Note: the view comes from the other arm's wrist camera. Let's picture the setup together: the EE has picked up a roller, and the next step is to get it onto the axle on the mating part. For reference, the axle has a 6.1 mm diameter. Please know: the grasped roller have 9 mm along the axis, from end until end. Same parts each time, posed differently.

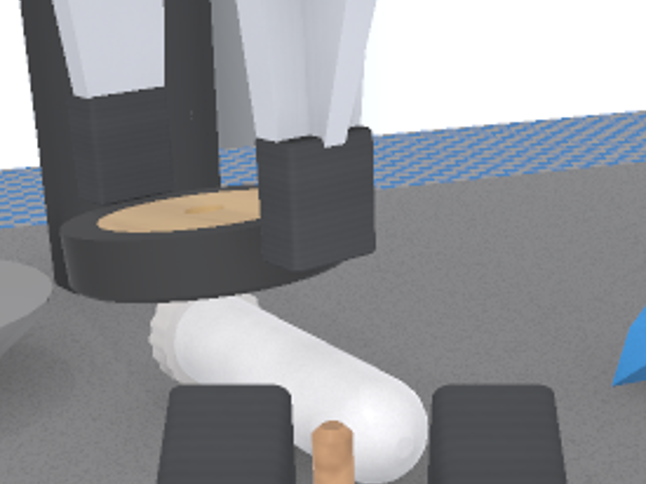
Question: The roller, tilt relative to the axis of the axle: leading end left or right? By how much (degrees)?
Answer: Right, 3.8°
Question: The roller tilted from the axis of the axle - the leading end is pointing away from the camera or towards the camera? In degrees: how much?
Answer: Towards, 5.1°
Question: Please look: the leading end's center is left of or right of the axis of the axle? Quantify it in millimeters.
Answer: Left, 16.2 mm
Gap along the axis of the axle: 16.8 mm

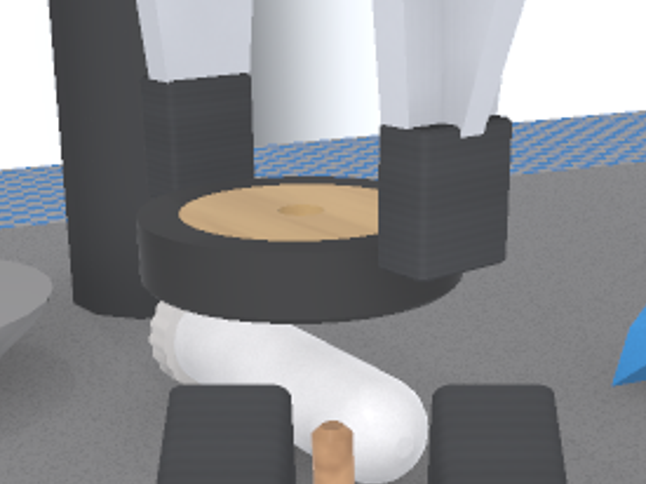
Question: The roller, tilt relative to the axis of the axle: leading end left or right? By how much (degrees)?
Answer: Left, 1.6°
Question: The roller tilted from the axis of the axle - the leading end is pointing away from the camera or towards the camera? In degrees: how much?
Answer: Towards, 1.3°
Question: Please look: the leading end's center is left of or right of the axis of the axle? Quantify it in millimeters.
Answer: Left, 3.1 mm
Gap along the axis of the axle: 22.1 mm

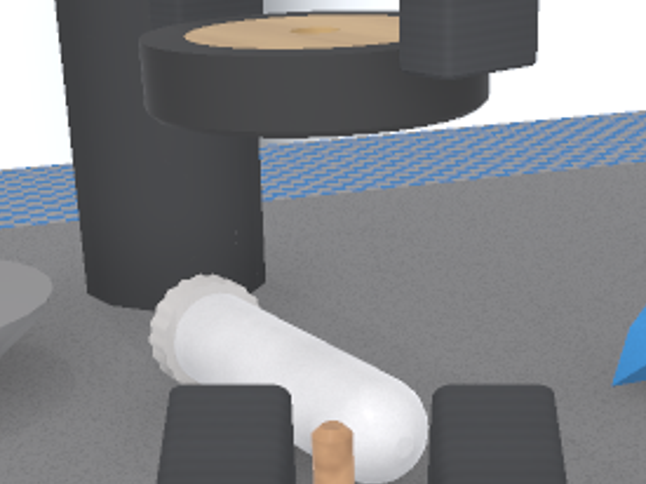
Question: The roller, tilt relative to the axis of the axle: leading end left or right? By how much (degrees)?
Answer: 0.0°
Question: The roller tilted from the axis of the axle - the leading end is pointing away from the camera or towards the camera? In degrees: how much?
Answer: 0.0°
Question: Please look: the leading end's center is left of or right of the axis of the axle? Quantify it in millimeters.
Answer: 0.0 mm
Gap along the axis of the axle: 45.1 mm

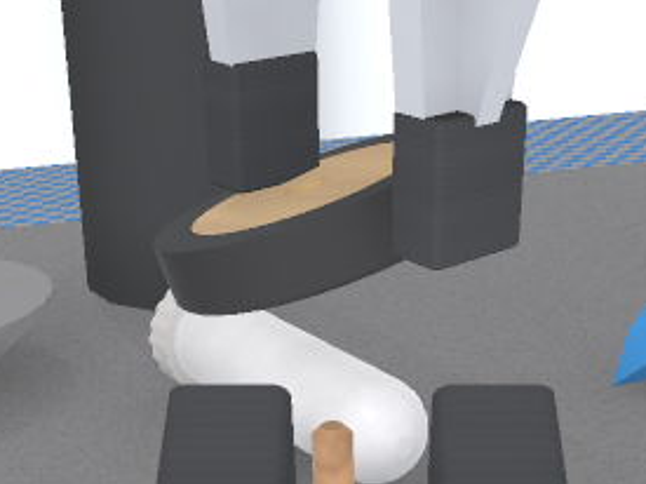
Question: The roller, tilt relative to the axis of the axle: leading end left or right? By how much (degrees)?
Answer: Right, 17.0°
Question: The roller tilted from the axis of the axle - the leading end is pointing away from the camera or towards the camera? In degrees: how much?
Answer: Towards, 2.5°
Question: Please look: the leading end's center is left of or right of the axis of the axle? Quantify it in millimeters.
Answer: Right, 0.5 mm
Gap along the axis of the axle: 25.4 mm

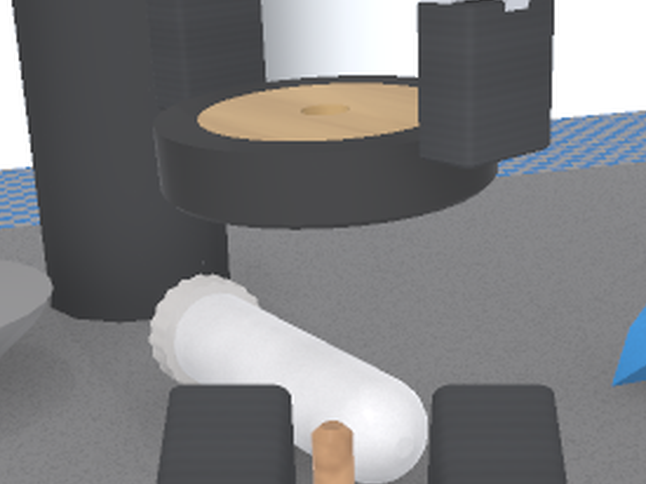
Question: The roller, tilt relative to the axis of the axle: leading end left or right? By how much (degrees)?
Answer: Right, 1.3°
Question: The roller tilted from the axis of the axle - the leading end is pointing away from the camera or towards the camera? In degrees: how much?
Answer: Away, 2.0°
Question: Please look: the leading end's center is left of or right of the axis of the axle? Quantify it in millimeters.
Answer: Right, 1.1 mm
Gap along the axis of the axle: 35.6 mm

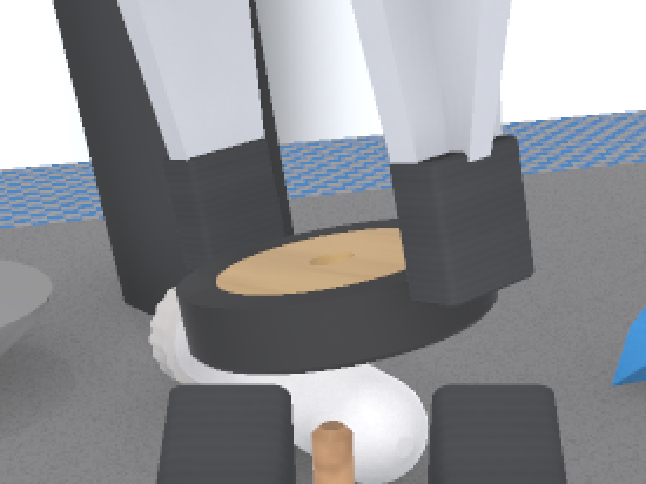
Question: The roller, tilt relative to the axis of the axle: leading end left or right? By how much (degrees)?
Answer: Right, 8.1°
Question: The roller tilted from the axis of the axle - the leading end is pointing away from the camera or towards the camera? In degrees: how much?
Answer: Towards, 3.8°
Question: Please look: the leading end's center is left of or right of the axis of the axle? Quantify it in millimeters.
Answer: Right, 2.3 mm
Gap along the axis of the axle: 14.8 mm

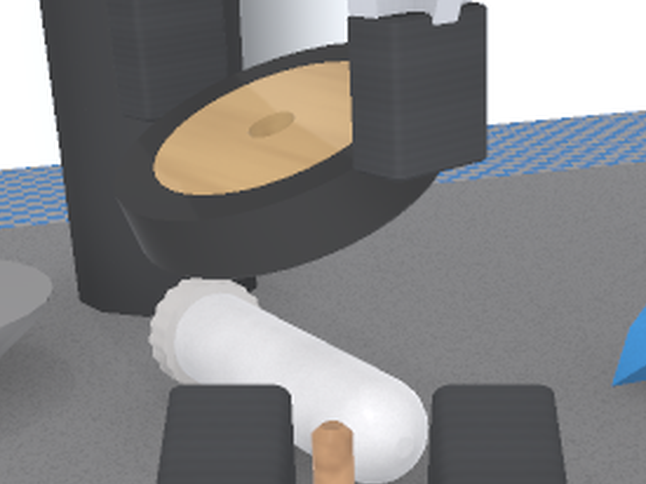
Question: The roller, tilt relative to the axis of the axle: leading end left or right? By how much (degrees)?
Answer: Right, 16.9°
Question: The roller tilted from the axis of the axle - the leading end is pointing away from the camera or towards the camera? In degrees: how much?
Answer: Away, 13.4°
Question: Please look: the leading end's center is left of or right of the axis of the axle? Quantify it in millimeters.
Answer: Left, 3.4 mm
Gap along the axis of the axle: 34.5 mm

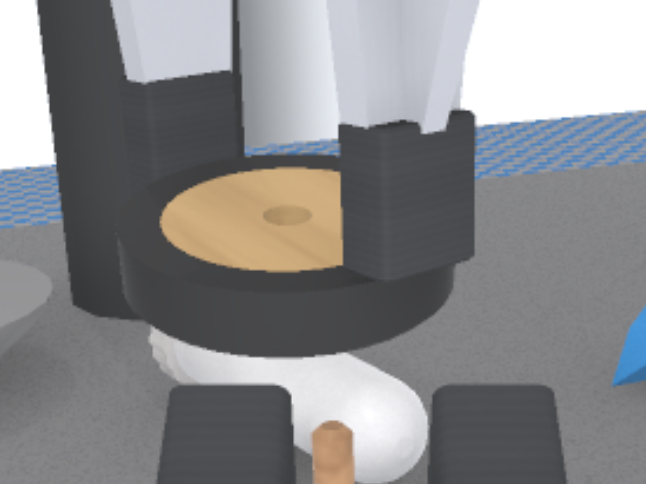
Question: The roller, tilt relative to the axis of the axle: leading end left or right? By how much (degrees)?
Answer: Left, 1.3°
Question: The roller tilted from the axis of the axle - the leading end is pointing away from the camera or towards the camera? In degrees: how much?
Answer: Away, 8.9°
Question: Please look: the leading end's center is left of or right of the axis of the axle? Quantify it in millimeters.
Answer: Left, 4.8 mm
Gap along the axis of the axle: 23.2 mm
